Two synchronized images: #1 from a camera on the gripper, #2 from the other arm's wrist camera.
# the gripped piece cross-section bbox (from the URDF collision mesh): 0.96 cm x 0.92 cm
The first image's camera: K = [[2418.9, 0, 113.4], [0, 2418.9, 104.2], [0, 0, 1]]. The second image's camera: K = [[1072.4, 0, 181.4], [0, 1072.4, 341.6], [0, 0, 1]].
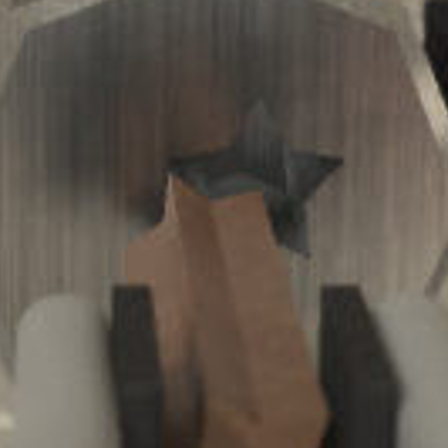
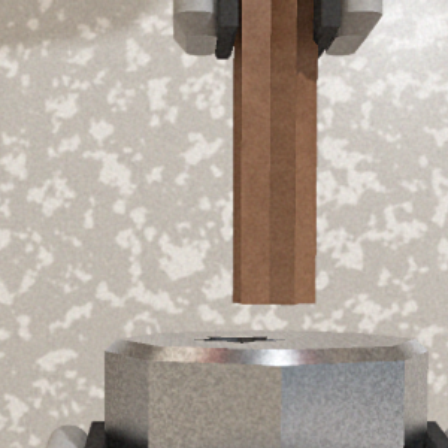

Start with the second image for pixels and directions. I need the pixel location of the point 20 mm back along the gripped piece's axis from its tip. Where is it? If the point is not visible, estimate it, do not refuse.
[273, 126]
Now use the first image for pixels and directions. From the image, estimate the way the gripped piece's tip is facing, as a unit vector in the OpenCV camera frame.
[-0.03, -0.24, 0.97]
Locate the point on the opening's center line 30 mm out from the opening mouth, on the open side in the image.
[303, 339]
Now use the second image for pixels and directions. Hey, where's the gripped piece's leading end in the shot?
[272, 303]
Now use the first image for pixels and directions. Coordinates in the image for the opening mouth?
[257, 187]
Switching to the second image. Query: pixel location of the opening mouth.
[238, 339]
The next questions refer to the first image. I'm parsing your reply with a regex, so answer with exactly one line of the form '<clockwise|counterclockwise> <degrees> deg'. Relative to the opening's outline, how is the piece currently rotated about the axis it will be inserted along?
counterclockwise 24 deg
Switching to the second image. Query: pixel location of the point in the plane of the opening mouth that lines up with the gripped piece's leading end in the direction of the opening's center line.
[272, 338]
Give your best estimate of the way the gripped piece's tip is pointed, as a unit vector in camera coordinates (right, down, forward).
[0.00, 1.00, 0.07]
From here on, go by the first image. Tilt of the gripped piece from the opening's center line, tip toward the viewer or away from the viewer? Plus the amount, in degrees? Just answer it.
0°
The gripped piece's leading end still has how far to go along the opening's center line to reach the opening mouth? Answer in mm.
4 mm
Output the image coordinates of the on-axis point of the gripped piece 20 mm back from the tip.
[222, 346]
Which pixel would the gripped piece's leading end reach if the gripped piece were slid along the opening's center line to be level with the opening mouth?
[197, 224]
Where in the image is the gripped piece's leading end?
[200, 241]
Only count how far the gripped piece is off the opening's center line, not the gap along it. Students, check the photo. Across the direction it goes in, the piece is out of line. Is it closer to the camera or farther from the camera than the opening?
Farther
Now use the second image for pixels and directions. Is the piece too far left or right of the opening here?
right
